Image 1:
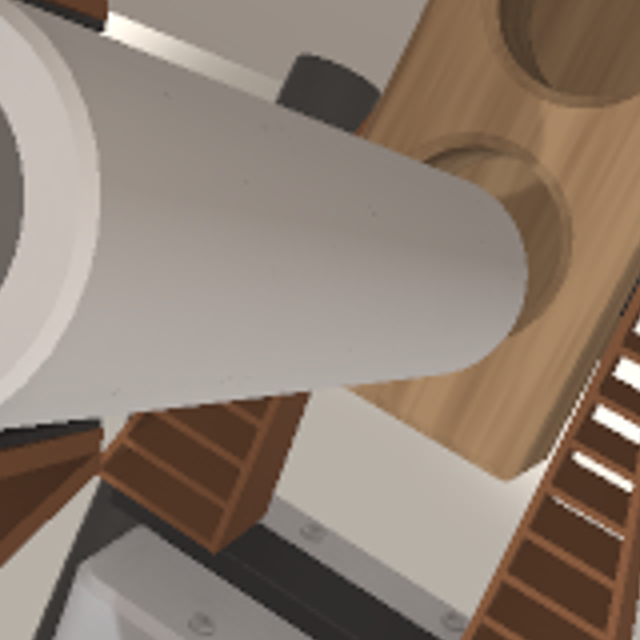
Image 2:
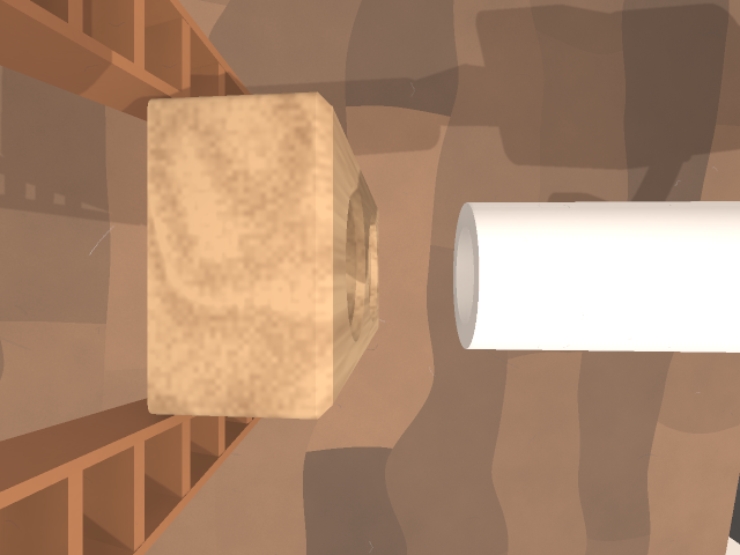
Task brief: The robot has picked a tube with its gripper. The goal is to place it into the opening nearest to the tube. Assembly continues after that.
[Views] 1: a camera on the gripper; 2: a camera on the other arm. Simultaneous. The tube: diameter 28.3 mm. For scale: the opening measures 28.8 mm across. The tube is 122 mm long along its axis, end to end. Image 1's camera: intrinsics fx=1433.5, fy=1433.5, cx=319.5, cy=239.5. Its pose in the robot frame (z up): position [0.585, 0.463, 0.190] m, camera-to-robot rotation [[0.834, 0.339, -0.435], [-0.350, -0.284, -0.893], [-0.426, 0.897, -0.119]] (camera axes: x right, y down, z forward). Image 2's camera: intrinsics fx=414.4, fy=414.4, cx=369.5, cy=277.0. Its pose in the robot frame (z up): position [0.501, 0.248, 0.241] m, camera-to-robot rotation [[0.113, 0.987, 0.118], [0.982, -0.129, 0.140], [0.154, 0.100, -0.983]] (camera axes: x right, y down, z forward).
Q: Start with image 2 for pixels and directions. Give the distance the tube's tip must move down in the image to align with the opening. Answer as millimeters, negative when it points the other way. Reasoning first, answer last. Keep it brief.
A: Tip at (464, 275), opening at (357, 263)
Gap along the axis ≈ 21.6 mm
Pushed straight in, it lands at (354, 275)
Its miss has a component of 12.3 px down in the image
Scale that way ≈ 4.84 px/mm
Offset = 12.3 / 4.84 = 2.5 mm
=> -2.5
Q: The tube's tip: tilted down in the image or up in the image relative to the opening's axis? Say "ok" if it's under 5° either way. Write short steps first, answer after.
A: Tip at (464, 275)
50 mm back along its center line: (729, 276)
If it were straight, that would be at (738, 275)
The difference has a component of 1.3 px down in the image
At about 5.34 px/mm, that's 1.3 / 5.34 = 0.2 mm
Its tail end leans asin(0.2 / 50) = 0° that way
=> ok
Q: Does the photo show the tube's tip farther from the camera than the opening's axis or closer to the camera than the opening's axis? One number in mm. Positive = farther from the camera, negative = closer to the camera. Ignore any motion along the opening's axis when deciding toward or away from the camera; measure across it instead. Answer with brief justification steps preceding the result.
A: Image 2: tip at (464, 275), opening at (357, 263)
Image 1: tip at (427, 273), opening at (466, 238)
Let g be the gap along the axis, d the offset away from image 2's camera, and s the offset downward in image 2
s ≈ 2.5 mm
In image 2 it looks 20.9 mm out along the axis: 0.99 g + 0.12 d = 20.9
In image 1 it looks 5.4 mm across the axis (down is positive): -0.93 d + 0.37 s = 5.4
Solving: g = 21.7 mm, d = -4.8 mm
=> -4.8
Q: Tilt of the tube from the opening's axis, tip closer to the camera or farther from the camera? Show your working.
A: If it were straight, the tube would be seen about 97° from end-on
It's seen about 100° from end-on
Its tail end leans 100 - 97 = 3° farther from the camera, so its tip points closer to the camera
=> Closer
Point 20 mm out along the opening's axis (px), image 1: (429, 235)
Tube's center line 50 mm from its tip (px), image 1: (303, 257)
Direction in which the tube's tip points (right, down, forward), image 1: [0.33, 0.06, 0.94]
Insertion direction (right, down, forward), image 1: [0.36, 0.02, 0.93]
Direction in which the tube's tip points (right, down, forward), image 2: [-1.00, 0.00, 0.05]
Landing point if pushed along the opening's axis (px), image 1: (467, 273)
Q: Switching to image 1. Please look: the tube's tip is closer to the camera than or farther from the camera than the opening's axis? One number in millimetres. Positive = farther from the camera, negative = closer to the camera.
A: -0.3
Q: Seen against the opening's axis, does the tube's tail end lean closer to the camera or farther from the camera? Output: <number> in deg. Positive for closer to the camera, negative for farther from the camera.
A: 1
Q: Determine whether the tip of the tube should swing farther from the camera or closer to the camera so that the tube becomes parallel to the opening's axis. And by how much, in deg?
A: Closer, 1°
